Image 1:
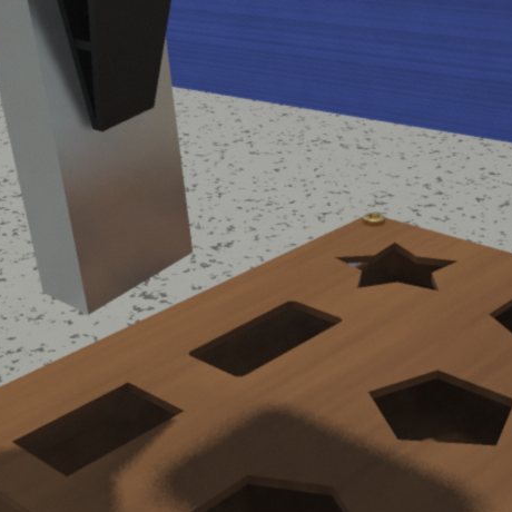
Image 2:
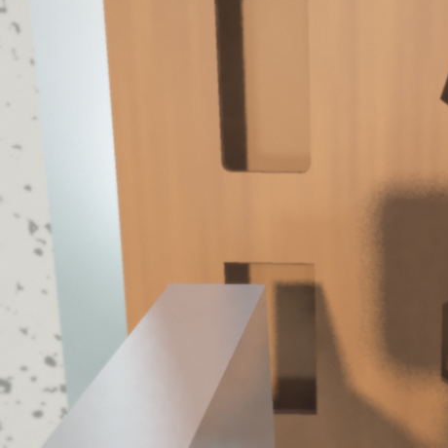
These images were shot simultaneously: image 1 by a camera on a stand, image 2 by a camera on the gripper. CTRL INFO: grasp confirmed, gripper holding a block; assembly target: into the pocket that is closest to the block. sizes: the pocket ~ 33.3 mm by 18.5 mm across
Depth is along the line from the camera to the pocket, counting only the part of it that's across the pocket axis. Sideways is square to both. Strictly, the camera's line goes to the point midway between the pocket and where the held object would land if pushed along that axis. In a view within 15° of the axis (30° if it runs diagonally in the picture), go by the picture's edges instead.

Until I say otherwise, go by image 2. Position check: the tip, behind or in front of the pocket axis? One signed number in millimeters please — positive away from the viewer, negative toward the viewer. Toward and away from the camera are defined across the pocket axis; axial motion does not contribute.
-7.2
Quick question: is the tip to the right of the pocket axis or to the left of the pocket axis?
Left
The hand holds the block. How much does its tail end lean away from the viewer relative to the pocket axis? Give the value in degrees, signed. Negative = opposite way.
+5.9
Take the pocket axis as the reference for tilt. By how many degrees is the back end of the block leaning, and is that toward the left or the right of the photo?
4.7°, toward the right.
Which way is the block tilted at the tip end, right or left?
Left
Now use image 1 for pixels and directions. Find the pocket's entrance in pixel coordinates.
[99, 426]
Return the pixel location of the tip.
[119, 272]
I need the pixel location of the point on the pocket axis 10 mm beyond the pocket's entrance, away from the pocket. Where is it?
[96, 386]
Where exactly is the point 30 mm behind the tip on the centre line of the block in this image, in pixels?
[96, 138]
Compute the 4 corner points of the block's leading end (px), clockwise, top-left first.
[43, 293], [146, 234], [193, 252], [88, 315]
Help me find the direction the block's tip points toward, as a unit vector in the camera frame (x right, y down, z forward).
[0.13, 0.85, 0.52]
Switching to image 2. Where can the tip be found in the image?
[225, 368]
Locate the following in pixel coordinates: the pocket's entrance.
[271, 340]
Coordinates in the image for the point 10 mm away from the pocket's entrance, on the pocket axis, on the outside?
[260, 359]
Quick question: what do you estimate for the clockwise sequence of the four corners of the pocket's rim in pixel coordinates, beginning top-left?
[223, 262], [314, 263], [317, 414], [230, 413]
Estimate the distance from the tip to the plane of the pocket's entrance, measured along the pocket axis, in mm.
33.5 mm
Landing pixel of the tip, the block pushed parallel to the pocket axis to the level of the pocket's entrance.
[270, 301]
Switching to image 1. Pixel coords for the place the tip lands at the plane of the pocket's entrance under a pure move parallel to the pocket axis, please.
[128, 410]
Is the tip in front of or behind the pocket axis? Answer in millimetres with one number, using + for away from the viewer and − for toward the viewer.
+5.4
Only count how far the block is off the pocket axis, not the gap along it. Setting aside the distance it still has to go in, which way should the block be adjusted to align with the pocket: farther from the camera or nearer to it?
Nearer
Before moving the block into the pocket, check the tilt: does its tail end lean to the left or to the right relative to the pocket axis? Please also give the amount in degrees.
Left, 5.2°
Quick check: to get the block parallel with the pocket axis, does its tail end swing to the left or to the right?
Right
